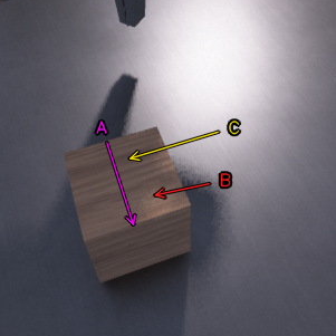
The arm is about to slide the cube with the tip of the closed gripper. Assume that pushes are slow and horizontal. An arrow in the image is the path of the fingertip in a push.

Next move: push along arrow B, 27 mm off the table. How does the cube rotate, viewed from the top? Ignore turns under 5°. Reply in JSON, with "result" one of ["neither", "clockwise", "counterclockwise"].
{"result": "neither"}
